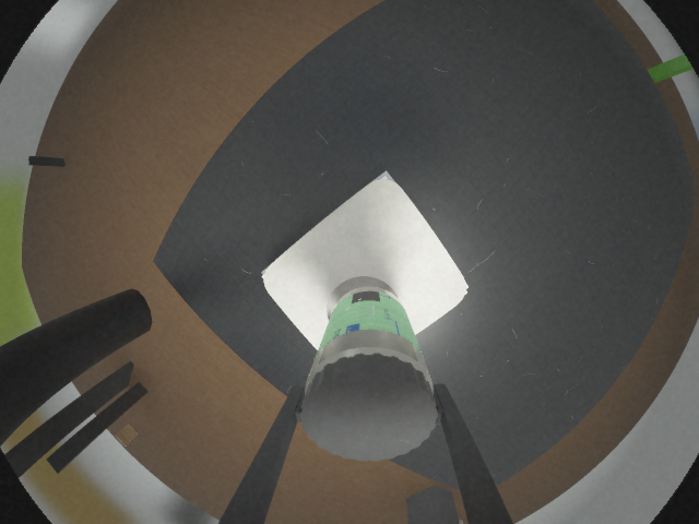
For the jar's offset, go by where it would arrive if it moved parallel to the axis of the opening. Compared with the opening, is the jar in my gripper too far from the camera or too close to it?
It's too close to the camera.

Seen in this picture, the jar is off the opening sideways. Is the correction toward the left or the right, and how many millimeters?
Toward the left, 4.3 mm
